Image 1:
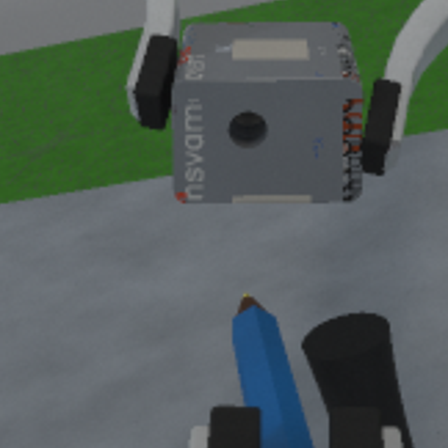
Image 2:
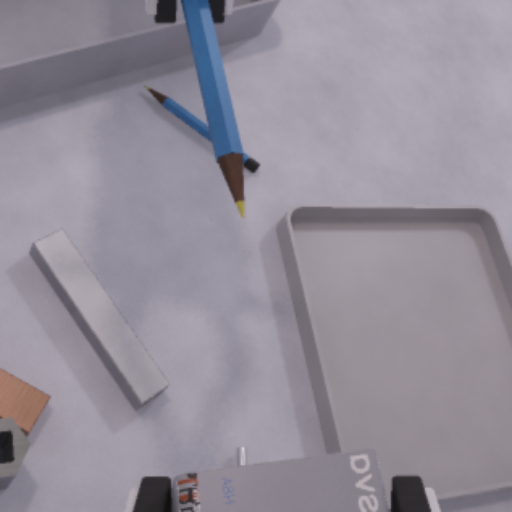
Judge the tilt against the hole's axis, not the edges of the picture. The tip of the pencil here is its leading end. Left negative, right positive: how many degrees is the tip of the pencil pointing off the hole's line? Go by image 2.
3°
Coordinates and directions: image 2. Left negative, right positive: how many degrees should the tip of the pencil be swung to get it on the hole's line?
-3°
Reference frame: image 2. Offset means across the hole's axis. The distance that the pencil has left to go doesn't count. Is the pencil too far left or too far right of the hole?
left
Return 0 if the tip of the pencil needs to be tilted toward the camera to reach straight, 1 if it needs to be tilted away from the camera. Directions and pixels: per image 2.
0
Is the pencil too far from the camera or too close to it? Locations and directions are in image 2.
Too far from the camera, by 6.4 mm.
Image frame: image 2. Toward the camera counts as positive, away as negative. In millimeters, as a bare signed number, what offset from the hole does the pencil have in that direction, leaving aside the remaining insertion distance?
-6.4
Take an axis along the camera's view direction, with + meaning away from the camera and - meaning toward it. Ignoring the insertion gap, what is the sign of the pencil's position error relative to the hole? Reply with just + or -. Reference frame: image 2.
+
